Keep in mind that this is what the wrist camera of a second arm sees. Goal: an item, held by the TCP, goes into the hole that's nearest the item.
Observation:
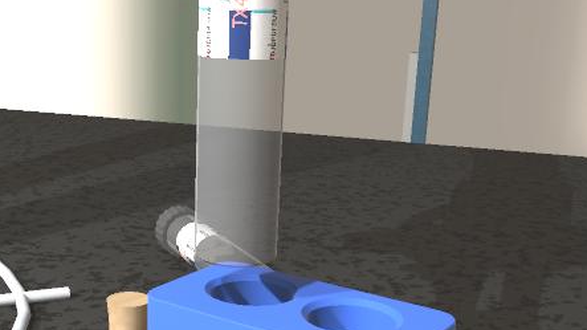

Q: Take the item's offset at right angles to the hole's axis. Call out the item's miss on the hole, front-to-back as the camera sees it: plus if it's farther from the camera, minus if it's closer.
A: -3.4 mm
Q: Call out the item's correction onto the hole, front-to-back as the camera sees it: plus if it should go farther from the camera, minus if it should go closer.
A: +3.4 mm
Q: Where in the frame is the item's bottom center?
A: x=235, y=256
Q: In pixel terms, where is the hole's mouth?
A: x=251, y=289
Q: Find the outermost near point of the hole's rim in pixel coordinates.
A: x=251, y=303
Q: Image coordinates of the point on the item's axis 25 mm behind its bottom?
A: x=238, y=173
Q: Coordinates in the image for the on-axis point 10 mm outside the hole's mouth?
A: x=253, y=257
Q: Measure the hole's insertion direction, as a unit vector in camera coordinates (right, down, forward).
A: [-0.03, 0.96, 0.29]
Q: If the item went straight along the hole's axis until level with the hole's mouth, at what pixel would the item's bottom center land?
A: x=234, y=292
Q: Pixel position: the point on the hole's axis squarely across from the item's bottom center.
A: x=253, y=253
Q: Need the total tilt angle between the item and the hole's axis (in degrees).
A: 0.0
